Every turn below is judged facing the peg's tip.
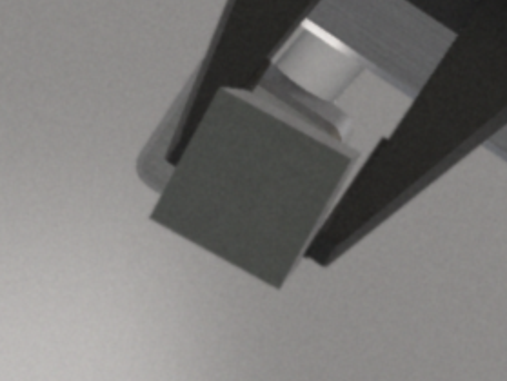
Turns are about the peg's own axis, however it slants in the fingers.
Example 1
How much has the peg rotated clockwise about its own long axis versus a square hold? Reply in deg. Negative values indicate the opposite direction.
-5
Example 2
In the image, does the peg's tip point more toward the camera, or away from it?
toward
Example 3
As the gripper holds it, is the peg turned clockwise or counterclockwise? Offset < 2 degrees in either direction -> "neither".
counterclockwise
